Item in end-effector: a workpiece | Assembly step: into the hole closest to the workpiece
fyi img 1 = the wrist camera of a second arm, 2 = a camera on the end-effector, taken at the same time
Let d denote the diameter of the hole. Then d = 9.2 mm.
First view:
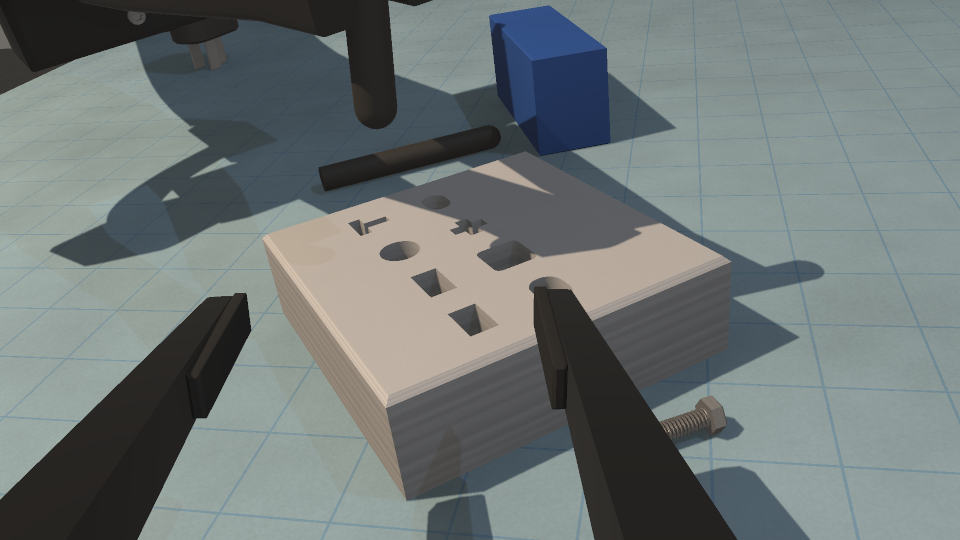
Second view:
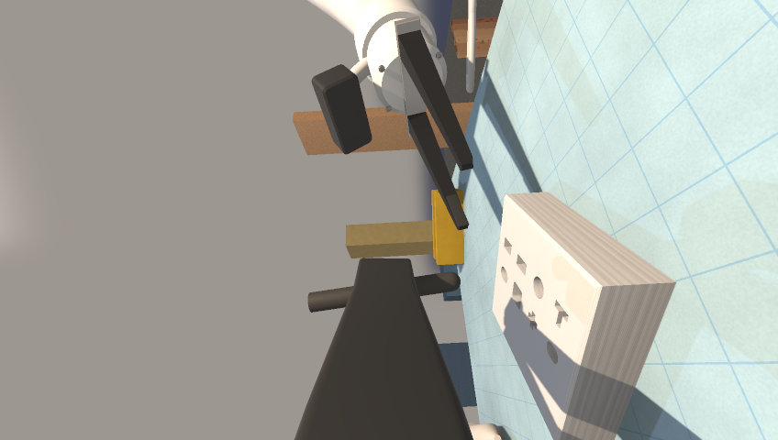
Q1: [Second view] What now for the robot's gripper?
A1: Swing the workpiece's tail end 5 degrees toward the top of the picture and 2 degrees to the near side, pivoting on its leading end. Shift the workpiece 5 mm toward the bottom of the picture and 4 mm to the near side. Then push it straight in.

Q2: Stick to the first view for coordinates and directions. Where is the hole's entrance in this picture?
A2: x=399, y=250

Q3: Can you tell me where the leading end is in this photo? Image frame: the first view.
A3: x=377, y=128

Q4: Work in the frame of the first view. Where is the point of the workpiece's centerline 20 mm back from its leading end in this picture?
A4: x=367, y=23

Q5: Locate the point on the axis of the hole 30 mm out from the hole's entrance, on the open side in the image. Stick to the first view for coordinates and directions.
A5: x=375, y=123

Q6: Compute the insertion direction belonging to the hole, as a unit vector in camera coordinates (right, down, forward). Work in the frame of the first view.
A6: [0.12, 0.86, 0.50]

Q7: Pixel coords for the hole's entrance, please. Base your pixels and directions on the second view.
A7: x=538, y=287

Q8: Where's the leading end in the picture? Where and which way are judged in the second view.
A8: x=460, y=280

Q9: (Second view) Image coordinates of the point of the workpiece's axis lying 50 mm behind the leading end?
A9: x=344, y=297

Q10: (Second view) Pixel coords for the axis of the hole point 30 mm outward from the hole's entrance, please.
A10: x=465, y=291

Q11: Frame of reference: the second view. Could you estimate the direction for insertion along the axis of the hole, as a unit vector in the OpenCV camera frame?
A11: [1.00, -0.05, 0.00]

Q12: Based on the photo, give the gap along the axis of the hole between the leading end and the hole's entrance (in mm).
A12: 31 mm

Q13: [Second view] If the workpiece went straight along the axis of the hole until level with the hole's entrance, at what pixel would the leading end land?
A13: x=532, y=276

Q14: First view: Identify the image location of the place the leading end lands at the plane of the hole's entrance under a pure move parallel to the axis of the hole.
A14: x=403, y=263

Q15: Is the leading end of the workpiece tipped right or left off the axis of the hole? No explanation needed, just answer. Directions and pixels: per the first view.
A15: Left
